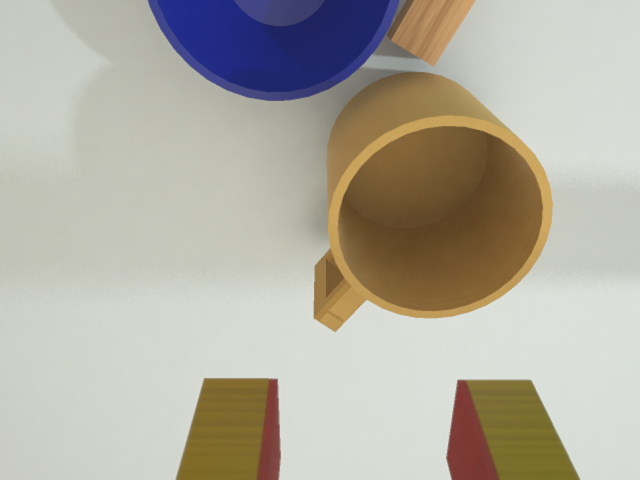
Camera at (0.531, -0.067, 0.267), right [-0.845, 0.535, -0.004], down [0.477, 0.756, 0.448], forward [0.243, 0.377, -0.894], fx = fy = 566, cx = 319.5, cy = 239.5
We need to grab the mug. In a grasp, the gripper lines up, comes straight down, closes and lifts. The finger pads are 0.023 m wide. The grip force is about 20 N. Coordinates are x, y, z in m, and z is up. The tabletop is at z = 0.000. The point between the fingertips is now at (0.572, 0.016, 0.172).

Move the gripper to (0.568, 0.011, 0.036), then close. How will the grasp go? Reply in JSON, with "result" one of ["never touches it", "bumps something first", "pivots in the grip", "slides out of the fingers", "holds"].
{"result": "holds"}

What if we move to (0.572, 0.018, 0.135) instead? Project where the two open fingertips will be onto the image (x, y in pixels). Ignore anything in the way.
(292, 326) and (427, 326)

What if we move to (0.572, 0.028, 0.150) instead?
(310, 385) and (454, 386)
